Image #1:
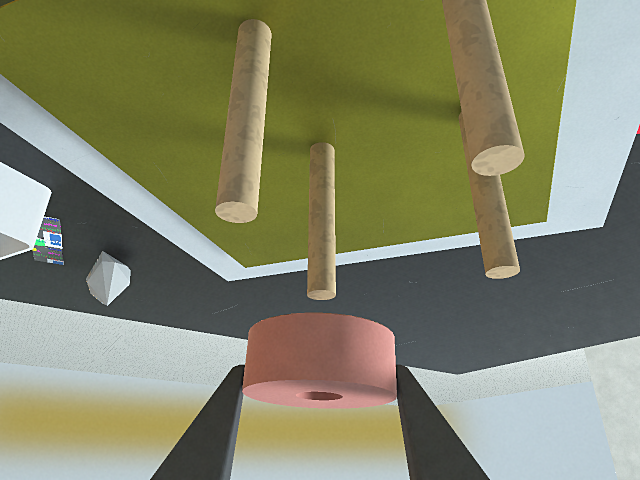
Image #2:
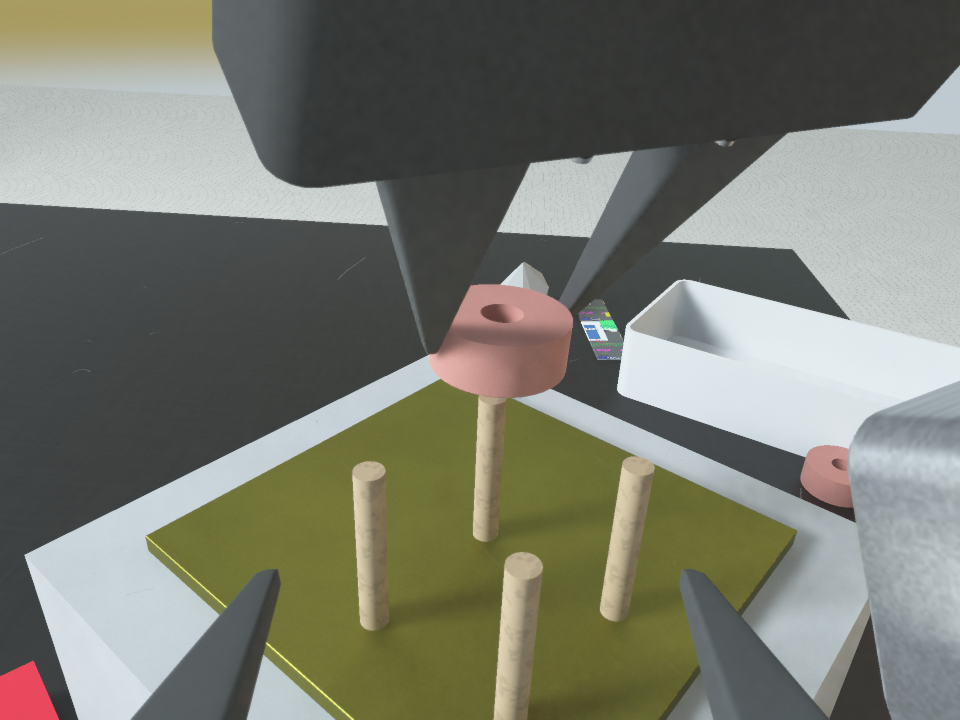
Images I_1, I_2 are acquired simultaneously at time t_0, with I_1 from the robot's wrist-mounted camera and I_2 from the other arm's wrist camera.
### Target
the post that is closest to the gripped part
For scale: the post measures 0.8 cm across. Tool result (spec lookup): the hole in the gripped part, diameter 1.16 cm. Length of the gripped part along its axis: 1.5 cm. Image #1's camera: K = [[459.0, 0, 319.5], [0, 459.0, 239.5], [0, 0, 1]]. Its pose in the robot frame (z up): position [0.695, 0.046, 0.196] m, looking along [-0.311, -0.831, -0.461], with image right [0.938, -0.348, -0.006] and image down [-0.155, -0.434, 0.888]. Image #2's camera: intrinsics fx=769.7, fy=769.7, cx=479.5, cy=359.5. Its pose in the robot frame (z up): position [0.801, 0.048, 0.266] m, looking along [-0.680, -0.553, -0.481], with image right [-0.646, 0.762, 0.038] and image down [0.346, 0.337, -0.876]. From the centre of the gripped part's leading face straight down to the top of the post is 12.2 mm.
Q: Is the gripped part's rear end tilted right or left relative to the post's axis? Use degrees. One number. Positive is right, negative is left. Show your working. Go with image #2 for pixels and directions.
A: Leading end at (497, 362)
10 mm back along its center line: (500, 330)
If it were straight, that would be at (499, 329)
The difference has a component of 1.3 px right
At about 3.69 px/mm, that's 1.3 / 3.69 = 0.4 mm
Its rear end leans asin(0.4 / 10) = 2° that way, so its leading end points left
Answer: +2

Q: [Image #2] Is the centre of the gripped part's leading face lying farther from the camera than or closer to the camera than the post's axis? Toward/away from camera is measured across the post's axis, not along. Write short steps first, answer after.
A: Image #2: leading end at (497, 362), post at (492, 397)
Image #1: leading end at (321, 336), post at (321, 295)
Let g be the gap along the axis, d the offset away from image #2's camera, and s the offset to the right in image #2
s ≈ 0.8 mm
In image #2 it looks 9.7 mm out along the axis: 0.85 g + 0.52 d = 9.7
In image #1 it looks 0.0 mm across the axis (right is positive): -0.53 d - 0.85 s = 0.0
Solving: g = 12.2 mm, d = -1.3 mm
Answer: closer
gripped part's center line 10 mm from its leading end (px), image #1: (320, 375)
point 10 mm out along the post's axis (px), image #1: (321, 330)
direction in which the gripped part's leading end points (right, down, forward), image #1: [0.03, -0.88, 0.48]
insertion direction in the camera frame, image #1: [0.01, -0.89, 0.46]
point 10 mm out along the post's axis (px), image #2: (494, 366)
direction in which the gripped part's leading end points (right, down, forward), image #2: [-0.07, 0.87, 0.48]
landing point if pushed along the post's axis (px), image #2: (495, 399)
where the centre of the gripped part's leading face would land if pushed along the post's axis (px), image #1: (321, 293)
